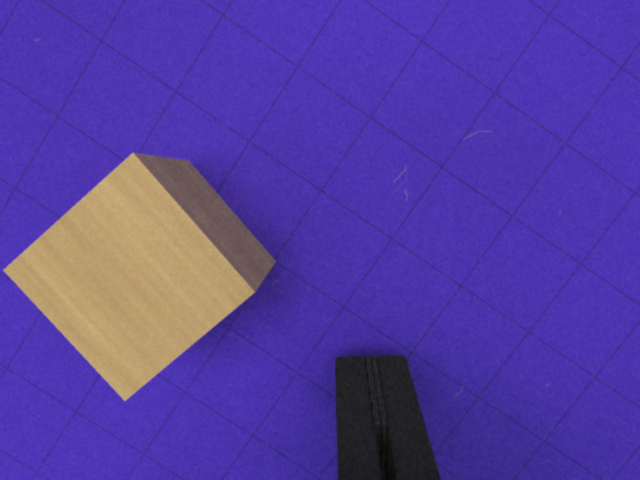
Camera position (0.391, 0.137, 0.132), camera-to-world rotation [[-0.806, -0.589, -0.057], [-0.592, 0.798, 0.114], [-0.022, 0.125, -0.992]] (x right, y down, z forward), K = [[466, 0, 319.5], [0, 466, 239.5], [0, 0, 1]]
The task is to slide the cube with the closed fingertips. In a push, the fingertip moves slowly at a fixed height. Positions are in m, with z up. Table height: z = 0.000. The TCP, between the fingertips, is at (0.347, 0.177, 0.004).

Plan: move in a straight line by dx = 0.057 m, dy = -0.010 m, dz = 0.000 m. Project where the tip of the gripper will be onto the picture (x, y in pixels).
(229, 242)

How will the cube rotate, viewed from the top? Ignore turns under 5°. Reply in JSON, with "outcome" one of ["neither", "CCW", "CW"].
{"outcome": "CCW"}
